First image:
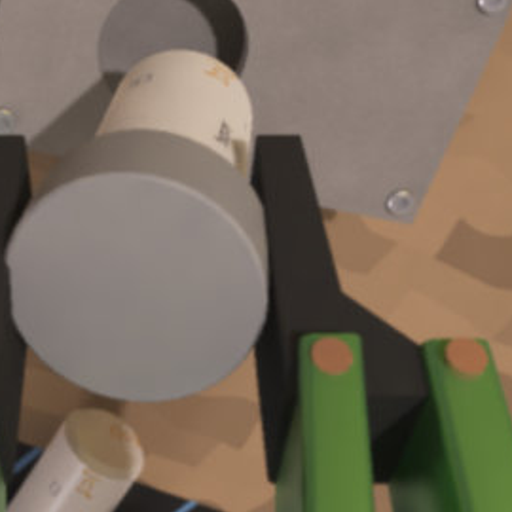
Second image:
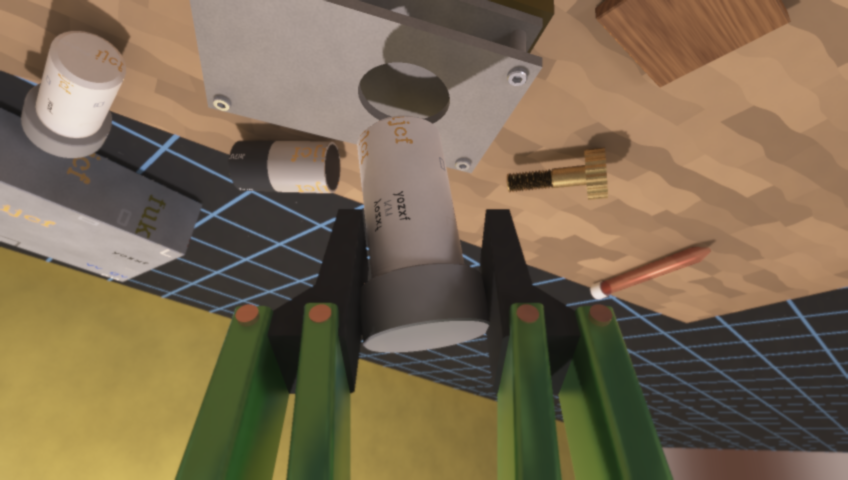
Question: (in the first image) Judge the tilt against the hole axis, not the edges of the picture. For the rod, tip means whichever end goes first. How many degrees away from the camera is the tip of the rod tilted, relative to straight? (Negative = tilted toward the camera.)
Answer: 8°

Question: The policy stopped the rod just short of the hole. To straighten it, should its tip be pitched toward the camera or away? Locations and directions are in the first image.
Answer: Its tip should be pitched toward the camera.

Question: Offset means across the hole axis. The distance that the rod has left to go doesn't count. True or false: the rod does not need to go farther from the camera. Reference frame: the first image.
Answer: True

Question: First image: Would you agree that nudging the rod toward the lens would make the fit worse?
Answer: No

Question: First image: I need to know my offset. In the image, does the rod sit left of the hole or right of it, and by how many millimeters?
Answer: Left of it, 2 mm

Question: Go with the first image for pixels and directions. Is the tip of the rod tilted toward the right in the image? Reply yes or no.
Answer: yes

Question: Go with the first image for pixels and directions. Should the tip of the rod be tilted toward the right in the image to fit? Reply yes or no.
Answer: no
